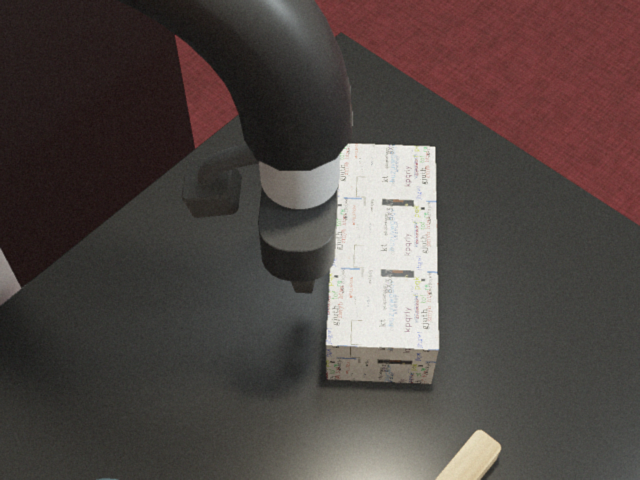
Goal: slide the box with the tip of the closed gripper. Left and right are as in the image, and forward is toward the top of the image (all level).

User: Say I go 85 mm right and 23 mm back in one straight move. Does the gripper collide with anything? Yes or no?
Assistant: Yes
